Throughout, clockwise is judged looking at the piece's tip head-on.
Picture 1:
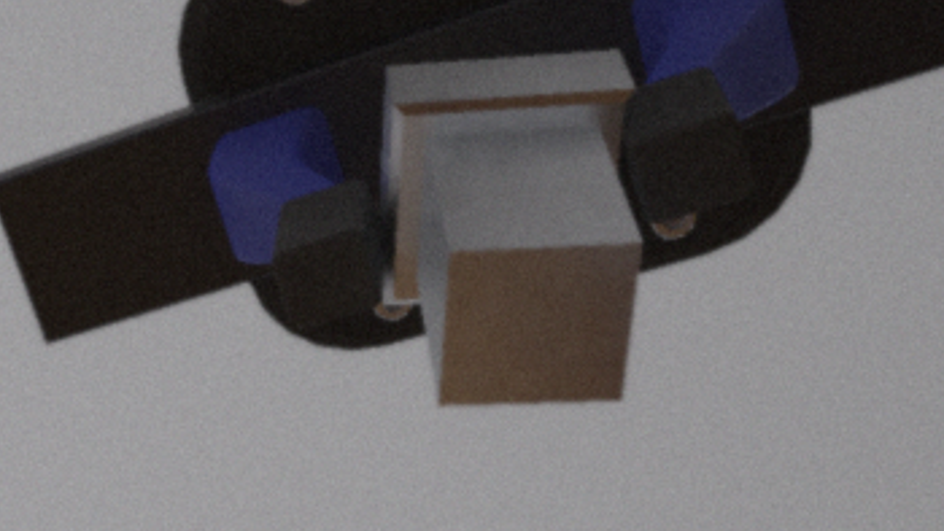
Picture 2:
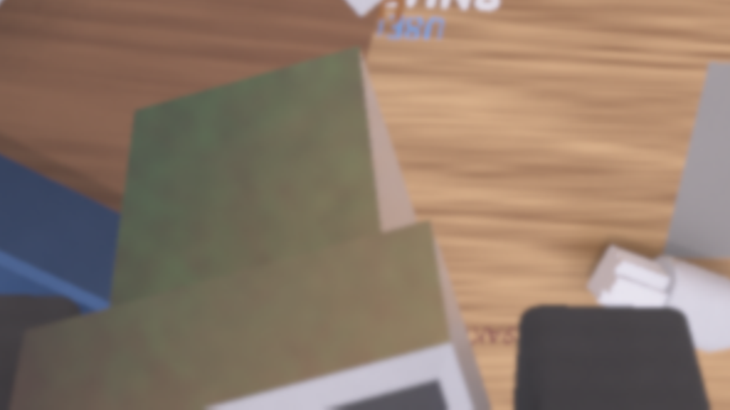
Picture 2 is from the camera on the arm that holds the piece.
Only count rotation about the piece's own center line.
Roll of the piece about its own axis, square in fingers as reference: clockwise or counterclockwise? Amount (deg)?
Clockwise, 18 degrees
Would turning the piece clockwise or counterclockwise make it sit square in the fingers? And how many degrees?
Counterclockwise, 18 degrees
